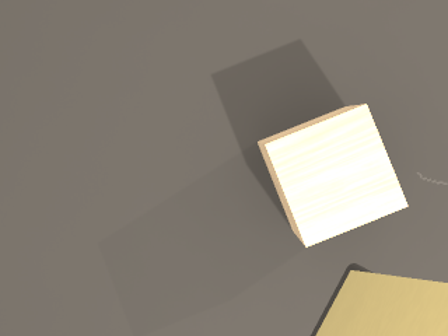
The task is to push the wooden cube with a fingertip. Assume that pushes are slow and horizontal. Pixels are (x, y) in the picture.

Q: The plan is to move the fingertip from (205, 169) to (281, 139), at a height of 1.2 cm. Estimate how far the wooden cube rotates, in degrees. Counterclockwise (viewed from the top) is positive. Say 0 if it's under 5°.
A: -36
